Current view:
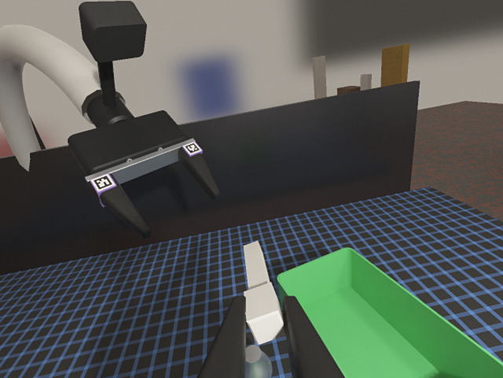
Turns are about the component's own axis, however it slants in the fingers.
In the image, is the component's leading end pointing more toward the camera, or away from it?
away

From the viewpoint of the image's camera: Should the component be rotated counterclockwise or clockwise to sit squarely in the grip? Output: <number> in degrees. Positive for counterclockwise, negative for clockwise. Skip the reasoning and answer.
-20

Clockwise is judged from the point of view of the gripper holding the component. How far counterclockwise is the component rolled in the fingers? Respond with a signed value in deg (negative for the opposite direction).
20
